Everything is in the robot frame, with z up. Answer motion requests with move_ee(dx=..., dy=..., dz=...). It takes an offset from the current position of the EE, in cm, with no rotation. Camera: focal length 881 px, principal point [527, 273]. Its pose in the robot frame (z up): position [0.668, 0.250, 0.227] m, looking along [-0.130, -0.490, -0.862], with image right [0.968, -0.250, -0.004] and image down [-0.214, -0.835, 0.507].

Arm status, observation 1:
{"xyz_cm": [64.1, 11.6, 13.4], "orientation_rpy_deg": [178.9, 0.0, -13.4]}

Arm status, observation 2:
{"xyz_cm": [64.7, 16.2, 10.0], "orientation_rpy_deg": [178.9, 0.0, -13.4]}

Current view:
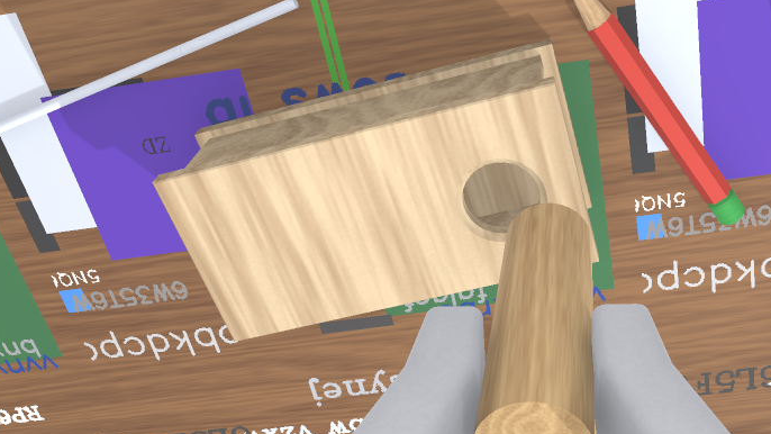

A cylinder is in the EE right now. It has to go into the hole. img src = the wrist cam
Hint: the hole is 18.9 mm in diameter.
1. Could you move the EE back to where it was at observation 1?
move_ee(dx=-0.6, dy=-4.6, dz=3.4)

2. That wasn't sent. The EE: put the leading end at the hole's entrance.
move_ee(dx=-1.1, dy=0.1, dz=-2.3)

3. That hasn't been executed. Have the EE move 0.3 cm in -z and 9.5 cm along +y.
move_ee(dx=0.0, dy=9.5, dz=-0.3)
